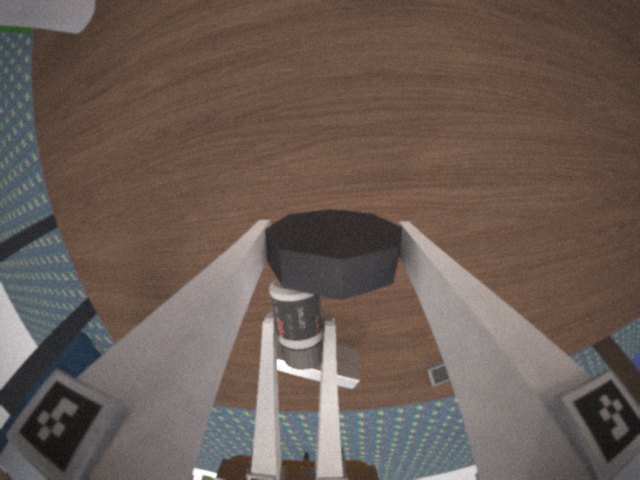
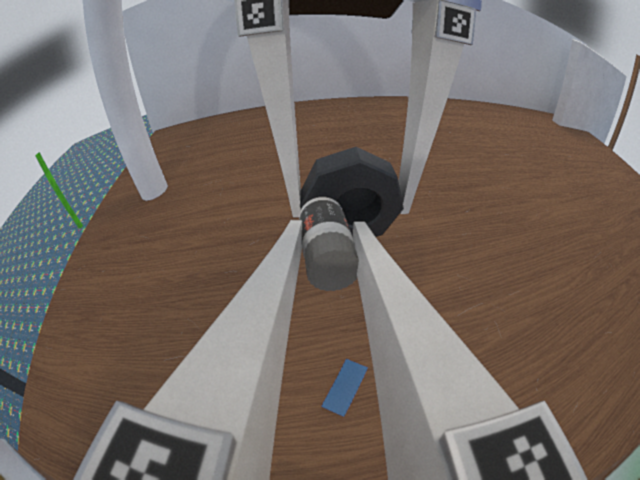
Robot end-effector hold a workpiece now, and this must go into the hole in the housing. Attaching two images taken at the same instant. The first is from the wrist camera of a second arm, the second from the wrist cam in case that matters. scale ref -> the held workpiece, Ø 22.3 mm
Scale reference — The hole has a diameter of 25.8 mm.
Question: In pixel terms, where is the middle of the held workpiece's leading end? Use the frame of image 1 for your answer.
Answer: x=293, y=280
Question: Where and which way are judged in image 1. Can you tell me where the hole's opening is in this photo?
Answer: x=340, y=262
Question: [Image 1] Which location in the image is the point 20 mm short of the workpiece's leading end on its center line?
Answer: x=298, y=319
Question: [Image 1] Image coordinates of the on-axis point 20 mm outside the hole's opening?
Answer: x=339, y=299
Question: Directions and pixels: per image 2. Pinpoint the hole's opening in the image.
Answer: x=358, y=209
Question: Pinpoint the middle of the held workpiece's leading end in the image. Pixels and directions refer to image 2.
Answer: x=320, y=215
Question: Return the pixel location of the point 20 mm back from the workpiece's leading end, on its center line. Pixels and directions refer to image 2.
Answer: x=326, y=237
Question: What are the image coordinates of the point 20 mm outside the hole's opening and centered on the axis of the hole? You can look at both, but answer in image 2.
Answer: x=364, y=234
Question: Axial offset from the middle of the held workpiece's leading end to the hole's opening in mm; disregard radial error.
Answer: 7.7 mm
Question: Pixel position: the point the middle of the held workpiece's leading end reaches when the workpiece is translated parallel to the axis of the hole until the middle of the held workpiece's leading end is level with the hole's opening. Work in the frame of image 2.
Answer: x=320, y=206
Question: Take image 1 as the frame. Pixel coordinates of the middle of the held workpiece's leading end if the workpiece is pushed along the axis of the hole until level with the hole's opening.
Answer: x=292, y=265
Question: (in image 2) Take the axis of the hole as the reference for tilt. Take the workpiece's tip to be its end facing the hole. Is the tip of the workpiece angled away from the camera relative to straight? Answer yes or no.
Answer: yes
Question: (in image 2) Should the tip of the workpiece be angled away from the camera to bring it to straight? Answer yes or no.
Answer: no
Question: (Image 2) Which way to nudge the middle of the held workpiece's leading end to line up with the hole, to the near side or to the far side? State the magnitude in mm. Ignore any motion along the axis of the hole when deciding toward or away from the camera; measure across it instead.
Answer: 5.8 mm to the far side
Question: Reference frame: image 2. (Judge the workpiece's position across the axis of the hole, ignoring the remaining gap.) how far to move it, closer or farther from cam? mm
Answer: farther, 5.8 mm
